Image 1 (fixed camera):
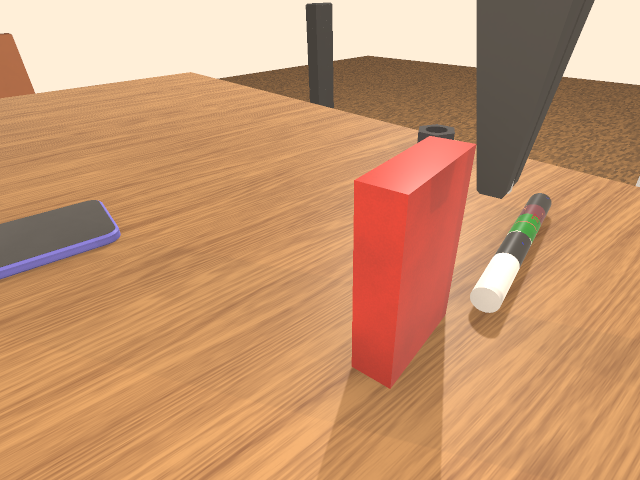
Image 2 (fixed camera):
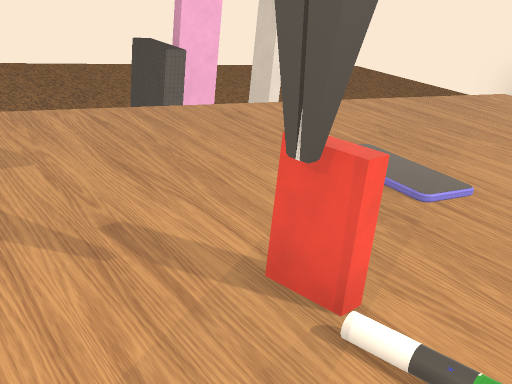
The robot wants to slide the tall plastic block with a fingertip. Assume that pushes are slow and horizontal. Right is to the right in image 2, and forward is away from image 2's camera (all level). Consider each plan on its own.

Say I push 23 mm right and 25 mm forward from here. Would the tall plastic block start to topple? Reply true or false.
true

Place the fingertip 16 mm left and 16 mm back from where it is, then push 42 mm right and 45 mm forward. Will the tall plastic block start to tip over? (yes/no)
yes

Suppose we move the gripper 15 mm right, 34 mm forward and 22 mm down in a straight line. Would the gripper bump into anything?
Yes
